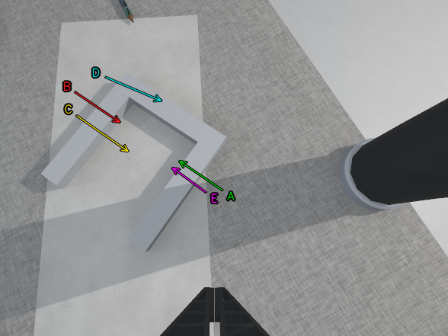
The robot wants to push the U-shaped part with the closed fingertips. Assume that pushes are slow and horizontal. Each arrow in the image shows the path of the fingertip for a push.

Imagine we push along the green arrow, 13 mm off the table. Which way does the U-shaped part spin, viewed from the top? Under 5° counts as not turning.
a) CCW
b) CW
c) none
c
